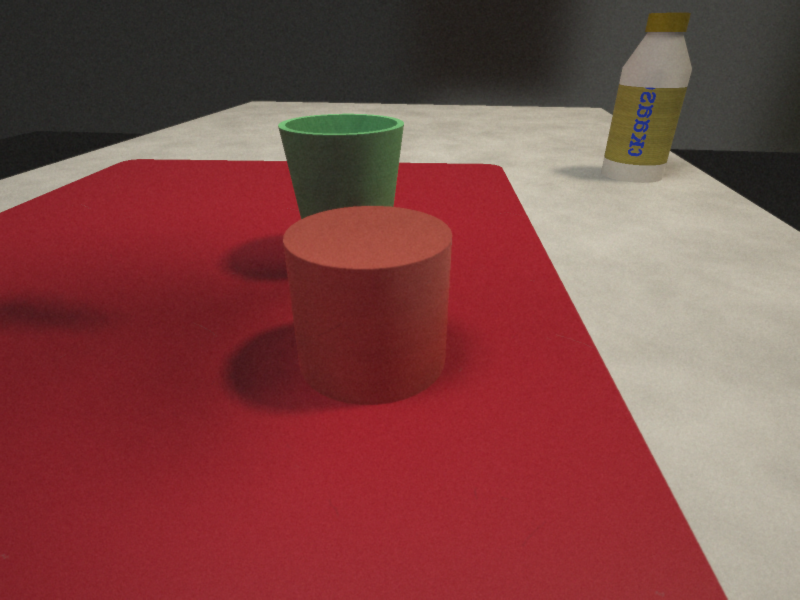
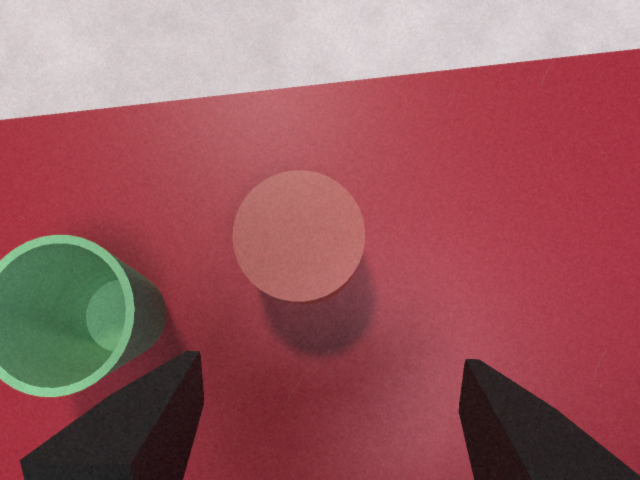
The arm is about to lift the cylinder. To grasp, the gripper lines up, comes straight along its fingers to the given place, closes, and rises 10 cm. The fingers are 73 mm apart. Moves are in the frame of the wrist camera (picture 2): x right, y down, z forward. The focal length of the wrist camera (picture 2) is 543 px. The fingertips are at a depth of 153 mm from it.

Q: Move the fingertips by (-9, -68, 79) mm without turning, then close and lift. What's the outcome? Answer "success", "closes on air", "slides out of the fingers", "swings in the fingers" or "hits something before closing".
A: closes on air

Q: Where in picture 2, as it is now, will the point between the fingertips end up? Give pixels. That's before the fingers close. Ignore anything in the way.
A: (307, 173)

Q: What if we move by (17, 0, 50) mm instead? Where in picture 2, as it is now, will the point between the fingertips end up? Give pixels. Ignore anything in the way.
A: (372, 344)
